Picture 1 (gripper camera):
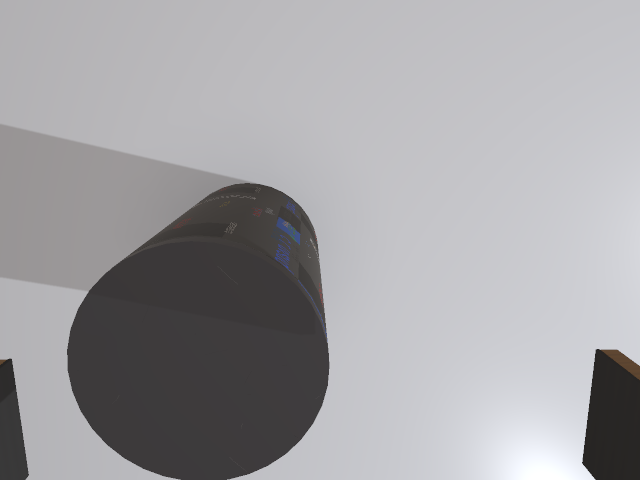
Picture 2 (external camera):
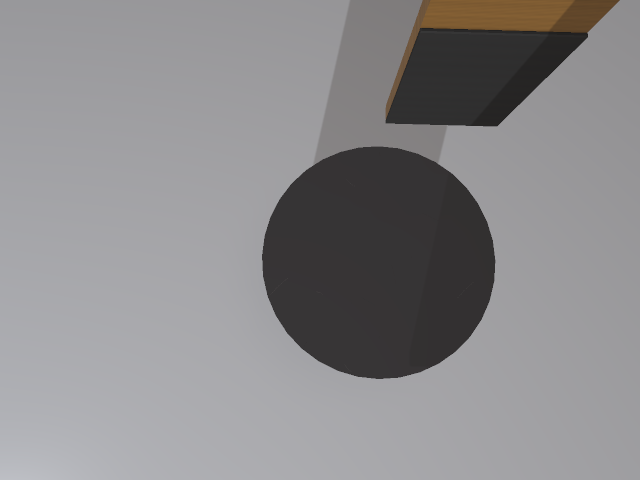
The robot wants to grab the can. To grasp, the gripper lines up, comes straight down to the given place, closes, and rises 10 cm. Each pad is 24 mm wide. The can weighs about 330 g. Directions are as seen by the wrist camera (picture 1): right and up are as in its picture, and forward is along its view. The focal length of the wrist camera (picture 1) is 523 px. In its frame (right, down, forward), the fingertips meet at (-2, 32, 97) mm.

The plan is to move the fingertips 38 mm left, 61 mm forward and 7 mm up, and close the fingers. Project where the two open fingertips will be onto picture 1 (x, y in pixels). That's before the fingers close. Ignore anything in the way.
(8, 326) and (359, 321)

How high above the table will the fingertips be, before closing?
96 mm

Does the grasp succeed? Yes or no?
Yes
